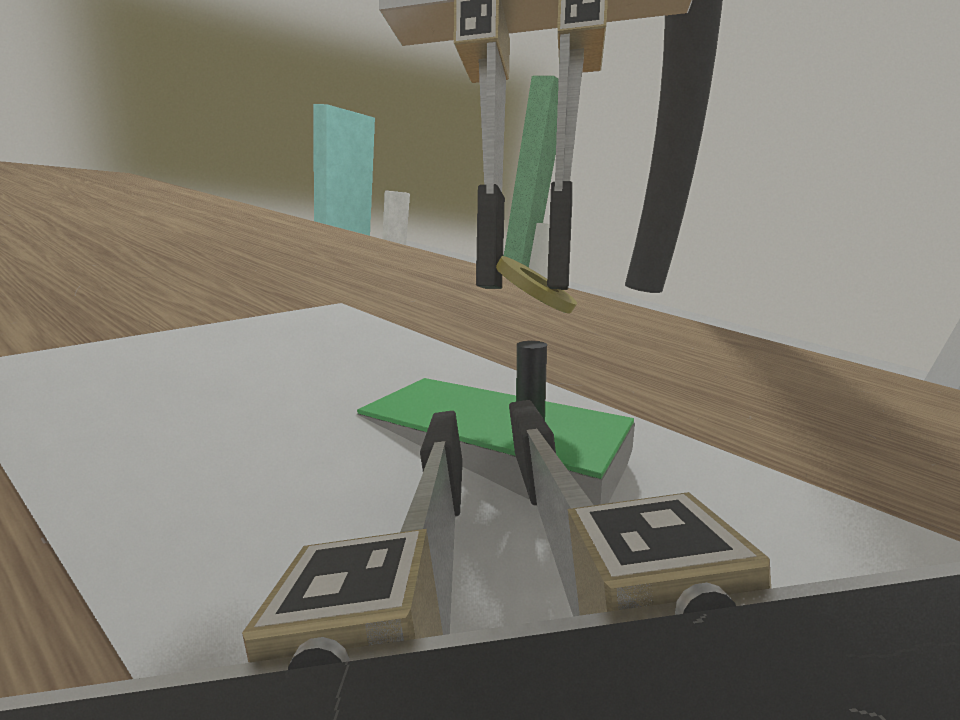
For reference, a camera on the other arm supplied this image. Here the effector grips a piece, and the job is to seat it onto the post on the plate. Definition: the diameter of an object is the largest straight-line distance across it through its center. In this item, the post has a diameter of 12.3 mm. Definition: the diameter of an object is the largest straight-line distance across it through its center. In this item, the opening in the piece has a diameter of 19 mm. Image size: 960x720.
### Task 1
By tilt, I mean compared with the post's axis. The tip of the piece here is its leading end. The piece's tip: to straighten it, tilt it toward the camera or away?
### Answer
Toward, by 2°.
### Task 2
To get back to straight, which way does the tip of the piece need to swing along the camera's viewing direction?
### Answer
Toward the camera
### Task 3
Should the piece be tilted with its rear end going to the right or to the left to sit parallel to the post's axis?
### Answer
Left
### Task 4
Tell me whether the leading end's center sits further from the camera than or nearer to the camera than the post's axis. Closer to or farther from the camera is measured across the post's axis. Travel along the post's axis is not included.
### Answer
Further
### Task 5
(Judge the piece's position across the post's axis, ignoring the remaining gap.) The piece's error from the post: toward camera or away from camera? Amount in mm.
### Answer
Away from camera, 12 mm.
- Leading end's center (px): (533, 289)
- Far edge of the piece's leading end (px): (534, 282)
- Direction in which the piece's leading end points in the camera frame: [-0.50, 0.80, 0.34]
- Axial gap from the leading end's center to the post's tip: 20 mm
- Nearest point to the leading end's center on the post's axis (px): (532, 293)
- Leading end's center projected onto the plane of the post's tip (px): (532, 337)
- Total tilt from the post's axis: 31 deg
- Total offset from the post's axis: 12 mm
